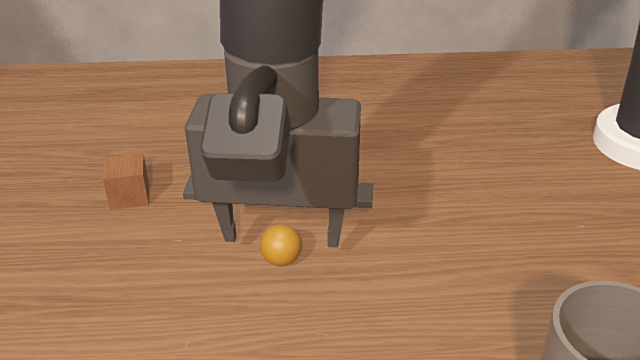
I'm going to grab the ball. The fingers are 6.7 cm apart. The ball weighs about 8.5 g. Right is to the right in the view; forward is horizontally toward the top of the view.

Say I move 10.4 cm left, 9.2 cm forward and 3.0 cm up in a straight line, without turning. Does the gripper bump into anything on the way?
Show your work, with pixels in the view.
Path of the gripper's tip: [281, 241] to [156, 139]
Height above the table: 1.7 cm to 4.7 cm
Nothing is in the way.
Answer: No.
